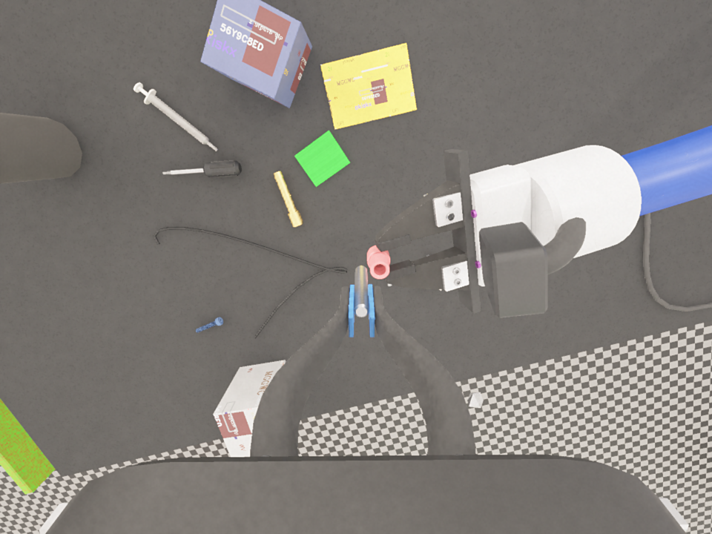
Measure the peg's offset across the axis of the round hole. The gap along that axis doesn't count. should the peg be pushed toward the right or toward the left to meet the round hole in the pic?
toward the right
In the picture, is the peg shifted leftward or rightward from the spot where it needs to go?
It's shifted leftward.
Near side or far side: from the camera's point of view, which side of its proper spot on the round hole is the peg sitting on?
Near side
